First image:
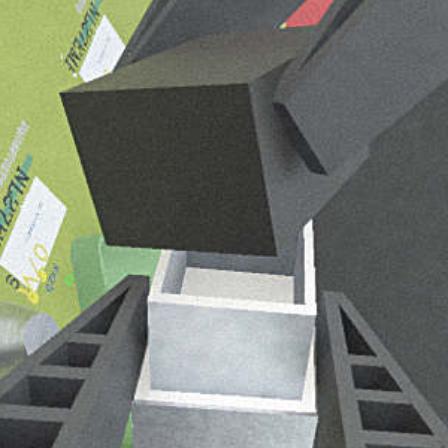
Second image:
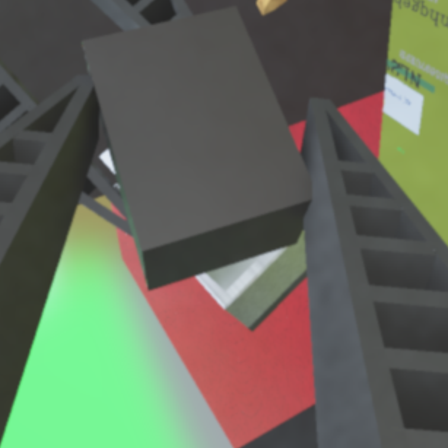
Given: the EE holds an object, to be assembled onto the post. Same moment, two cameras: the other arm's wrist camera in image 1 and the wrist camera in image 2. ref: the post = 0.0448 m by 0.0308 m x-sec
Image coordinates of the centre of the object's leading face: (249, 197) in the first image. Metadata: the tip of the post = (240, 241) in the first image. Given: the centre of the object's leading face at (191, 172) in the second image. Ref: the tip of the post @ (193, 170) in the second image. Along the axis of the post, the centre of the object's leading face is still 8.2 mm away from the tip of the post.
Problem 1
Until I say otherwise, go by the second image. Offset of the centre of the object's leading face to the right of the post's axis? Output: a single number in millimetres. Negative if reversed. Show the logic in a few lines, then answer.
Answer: Leading end at (191, 172), post at (193, 170)
Gap along the axis ≈ 8.2 mm
Pushed straight on, it lands at (200, 183)
Its miss has a component of 7.5 px right
Scale that way ≈ 3.74 px/mm
Offset = 7.5 / 3.74 = 2.0 mm
So: 2.0
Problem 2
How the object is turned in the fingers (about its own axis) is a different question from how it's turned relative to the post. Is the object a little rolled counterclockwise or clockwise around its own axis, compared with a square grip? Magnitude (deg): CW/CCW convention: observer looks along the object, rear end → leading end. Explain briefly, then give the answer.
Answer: Across its leading end, its midline runs from (120, 192) to (259, 153)
Square in the fingers, that would run from (119, 165) to (264, 179)
So it's rolled about 23° counterclockwise
So: 23 degrees counterclockwise
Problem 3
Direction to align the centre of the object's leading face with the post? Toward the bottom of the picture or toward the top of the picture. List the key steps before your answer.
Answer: Leading end at (191, 172), post at (193, 170)
Gap along the axis ≈ 8.2 mm
Pushed straight on, it lands at (200, 183)
Its miss has a component of 13.9 px toward the bottom of the picture
Scale that way ≈ 3.62 px/mm
Offset = 13.9 / 3.62 = 3.8 mm
So: up
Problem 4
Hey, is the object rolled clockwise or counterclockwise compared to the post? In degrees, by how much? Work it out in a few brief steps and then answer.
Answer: Across its leading end, its midline runs from (120, 192) to (259, 153)
Matched to the post, that would run from (133, 217) to (245, 131)
So it's rolled about 23° clockwise
So: 23 degrees clockwise
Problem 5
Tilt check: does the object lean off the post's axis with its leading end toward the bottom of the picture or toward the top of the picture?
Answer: down
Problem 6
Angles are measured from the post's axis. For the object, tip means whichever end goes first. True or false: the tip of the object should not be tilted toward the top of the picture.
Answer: False
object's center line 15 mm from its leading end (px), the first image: (236, 126)
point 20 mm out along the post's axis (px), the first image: (246, 153)
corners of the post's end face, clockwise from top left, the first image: (180, 184), (311, 196), (315, 315), (147, 301)
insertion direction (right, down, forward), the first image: [-0.11, 0.79, 0.61]
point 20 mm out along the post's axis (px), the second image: (171, 140)
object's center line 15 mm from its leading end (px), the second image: (192, 144)
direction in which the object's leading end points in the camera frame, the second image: [-0.07, 0.49, 0.87]
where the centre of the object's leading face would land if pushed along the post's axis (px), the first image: (246, 231)
